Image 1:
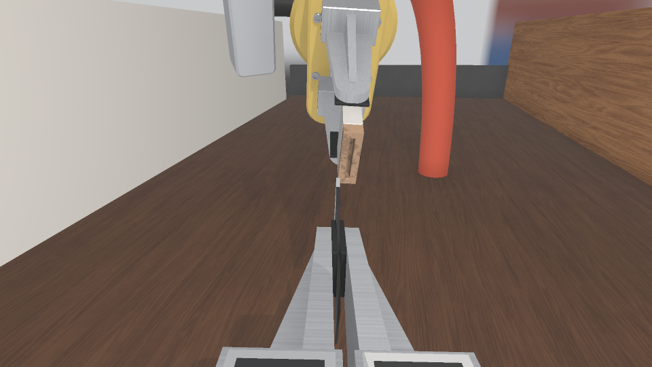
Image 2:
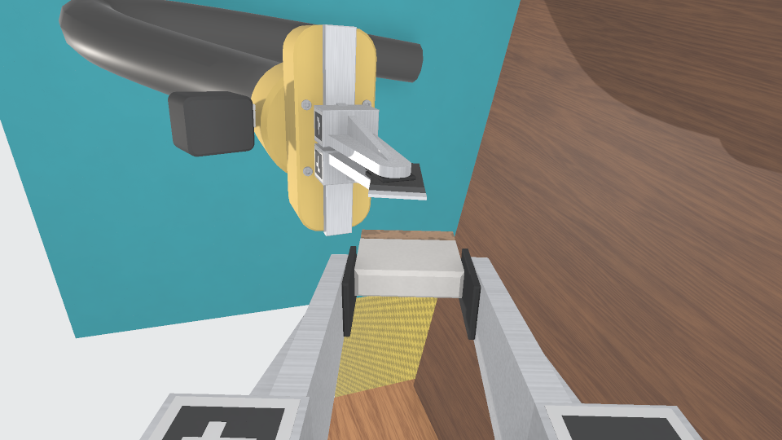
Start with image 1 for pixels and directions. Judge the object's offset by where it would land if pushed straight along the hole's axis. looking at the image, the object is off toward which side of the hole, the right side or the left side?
the left side

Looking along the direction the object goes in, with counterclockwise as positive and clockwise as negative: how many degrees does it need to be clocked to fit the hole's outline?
-2°

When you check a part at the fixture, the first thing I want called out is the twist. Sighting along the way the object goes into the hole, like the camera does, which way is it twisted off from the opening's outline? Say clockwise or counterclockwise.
counterclockwise

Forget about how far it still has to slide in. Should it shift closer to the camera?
No

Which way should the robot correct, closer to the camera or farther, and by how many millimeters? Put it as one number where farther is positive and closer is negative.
+3.6 mm
